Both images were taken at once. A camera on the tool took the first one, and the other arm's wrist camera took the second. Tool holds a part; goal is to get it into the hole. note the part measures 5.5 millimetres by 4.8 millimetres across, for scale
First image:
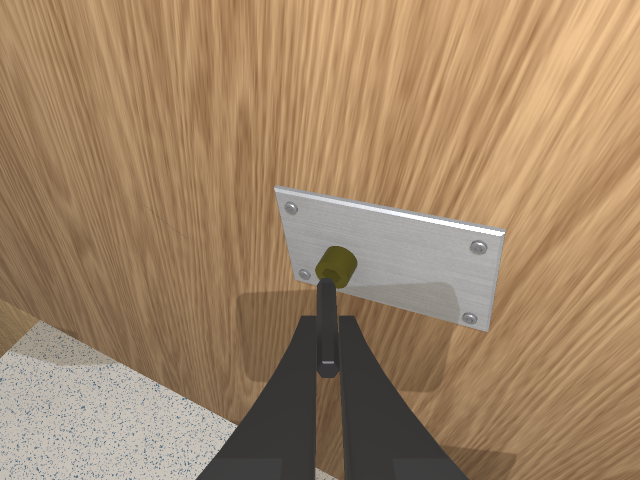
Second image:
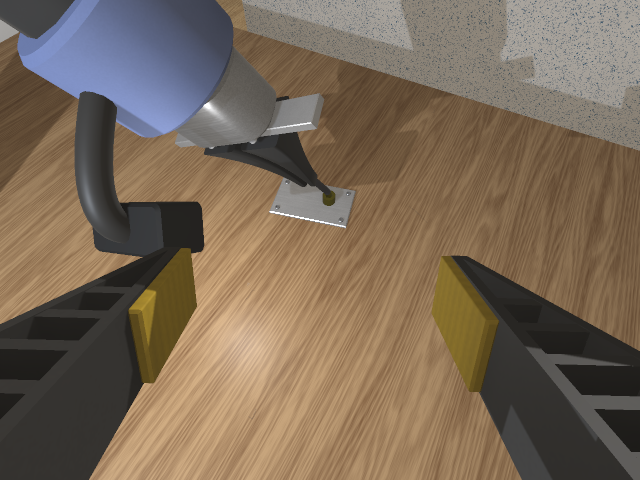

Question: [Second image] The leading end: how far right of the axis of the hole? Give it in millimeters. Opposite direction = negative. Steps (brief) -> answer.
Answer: Leading end at (328, 192), hole at (328, 195)
Gap along the axis ≈ 4.3 mm
Pushed straight in, it lands at (328, 195)
Its miss has a component of 0.7 px left
Scale that way ≈ 1.2 px/mm
Offset = 0.7 / 1.2 = 0.6 mm
=> -0.6
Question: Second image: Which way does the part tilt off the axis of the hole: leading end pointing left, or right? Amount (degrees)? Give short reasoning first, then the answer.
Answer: Leading end at (328, 192)
10 mm back along its center line: (322, 187)
If it were straight, that would be at (328, 184)
The difference has a component of 6.2 px left
At about 1.25 px/mm, that's 6.2 / 1.25 = 5.0 mm
Its tail end leans asin(5.0 / 10) = 30° that way, so its leading end points right
=> right, 30°
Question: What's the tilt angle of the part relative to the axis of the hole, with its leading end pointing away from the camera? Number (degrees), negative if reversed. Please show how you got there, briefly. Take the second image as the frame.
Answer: Leading end at (328, 192)
10 mm back along its center line: (322, 187)
If it were straight, that would be at (328, 184)
The difference has a component of 1.7 px closer to the camera
At about 0.96 px/mm, that's 1.7 / 0.96 = 1.8 mm
Its tail end leans asin(1.8 / 10) = 10° that way, so its leading end points farther from the camera
=> 10
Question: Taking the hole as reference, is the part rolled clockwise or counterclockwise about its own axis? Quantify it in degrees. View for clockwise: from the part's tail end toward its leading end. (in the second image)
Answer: clockwise, 3°
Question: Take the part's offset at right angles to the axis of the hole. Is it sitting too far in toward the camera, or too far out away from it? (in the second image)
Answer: Too far in toward the camera
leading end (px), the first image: (326, 284)
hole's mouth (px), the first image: (331, 275)
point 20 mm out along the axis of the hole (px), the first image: (301, 326)
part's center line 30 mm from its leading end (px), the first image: (327, 348)
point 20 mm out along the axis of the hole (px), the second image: (329, 178)
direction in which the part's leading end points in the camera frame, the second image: [0.51, 0.31, 0.80]
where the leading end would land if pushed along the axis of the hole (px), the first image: (332, 274)
